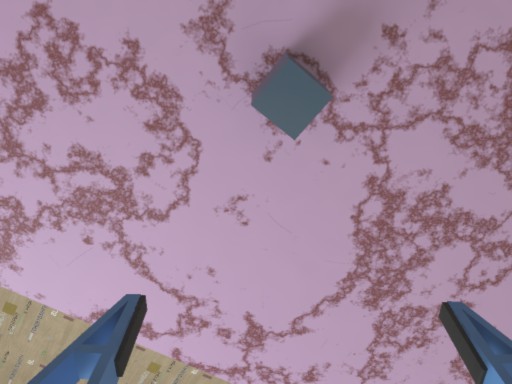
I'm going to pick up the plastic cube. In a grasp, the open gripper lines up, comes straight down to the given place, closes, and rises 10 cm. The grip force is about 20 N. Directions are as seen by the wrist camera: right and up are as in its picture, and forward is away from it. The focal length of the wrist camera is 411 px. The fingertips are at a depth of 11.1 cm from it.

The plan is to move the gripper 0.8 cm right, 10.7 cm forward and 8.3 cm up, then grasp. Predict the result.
It's held firmly, and lifts cleanly.

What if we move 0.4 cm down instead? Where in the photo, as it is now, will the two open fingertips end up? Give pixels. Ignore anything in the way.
[146, 315] and [439, 321]

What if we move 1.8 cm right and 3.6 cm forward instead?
[223, 274] and [444, 280]

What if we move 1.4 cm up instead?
[146, 249] and [439, 256]

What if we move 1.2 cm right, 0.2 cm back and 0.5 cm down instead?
[191, 321] and [489, 328]

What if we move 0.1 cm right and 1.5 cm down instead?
[150, 357] and [443, 364]

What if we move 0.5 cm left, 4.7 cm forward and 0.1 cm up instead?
[166, 267] and [371, 272]
